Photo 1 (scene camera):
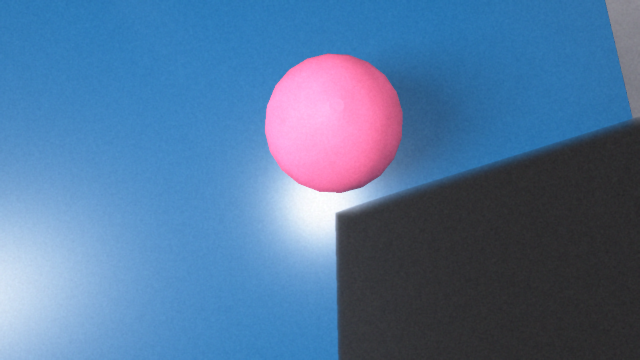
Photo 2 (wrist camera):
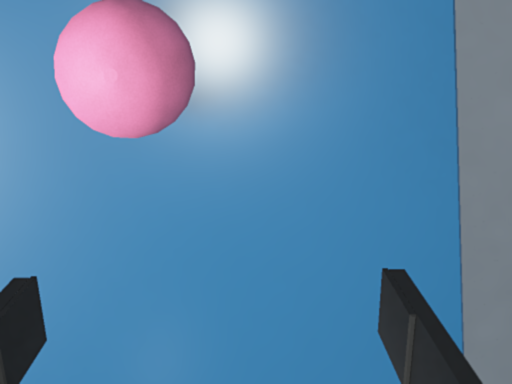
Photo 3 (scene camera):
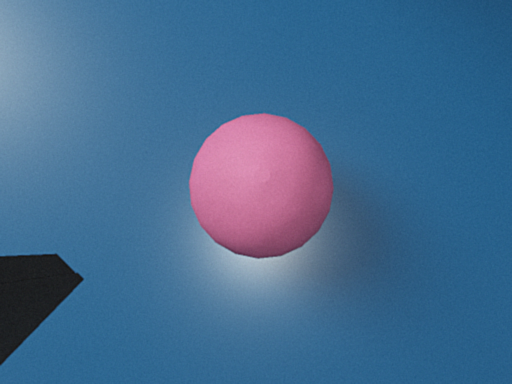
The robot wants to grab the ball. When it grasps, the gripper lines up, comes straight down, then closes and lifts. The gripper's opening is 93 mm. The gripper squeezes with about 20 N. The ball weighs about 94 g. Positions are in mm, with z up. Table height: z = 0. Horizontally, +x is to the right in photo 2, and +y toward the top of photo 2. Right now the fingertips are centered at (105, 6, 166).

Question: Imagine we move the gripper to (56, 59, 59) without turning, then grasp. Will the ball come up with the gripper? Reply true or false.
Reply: false

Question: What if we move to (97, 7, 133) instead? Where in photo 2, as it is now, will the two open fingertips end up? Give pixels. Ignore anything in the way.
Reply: (54, 254) and (329, 248)

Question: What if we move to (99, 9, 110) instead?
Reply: (80, 226) and (325, 221)
